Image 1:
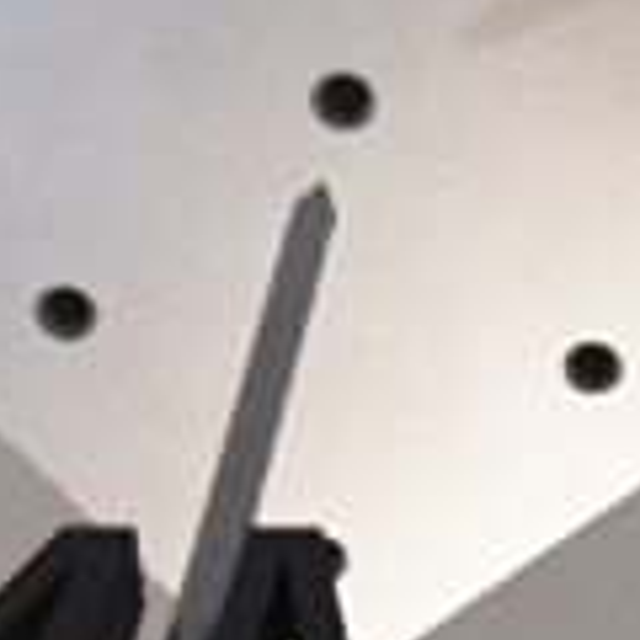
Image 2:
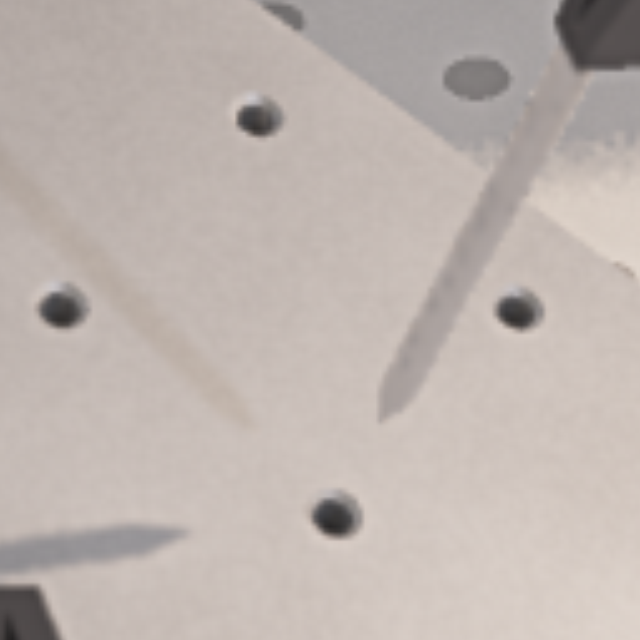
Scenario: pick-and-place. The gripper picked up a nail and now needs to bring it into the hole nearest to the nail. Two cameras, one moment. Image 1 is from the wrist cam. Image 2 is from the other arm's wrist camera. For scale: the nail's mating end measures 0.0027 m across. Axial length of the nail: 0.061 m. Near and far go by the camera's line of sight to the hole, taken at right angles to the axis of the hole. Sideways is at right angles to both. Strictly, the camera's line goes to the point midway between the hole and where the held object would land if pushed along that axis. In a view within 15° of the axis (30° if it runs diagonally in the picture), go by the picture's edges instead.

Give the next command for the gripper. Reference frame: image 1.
It's lined up and straight, so push it straight in.
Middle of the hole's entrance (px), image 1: (343, 101)
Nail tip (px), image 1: (322, 183)
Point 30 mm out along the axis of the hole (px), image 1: (280, 317)
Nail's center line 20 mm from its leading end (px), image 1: (278, 341)
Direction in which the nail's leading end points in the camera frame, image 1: [-0.02, -0.52, 0.85]
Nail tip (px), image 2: (380, 421)
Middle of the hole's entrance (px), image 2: (334, 513)
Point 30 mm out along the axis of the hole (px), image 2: (456, 278)
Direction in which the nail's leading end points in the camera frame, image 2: [-0.25, 0.50, 0.83]
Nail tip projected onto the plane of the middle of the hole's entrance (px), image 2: (334, 511)
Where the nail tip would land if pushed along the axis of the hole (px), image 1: (346, 101)
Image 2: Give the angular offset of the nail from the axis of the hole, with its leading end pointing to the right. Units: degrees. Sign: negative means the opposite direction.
-1
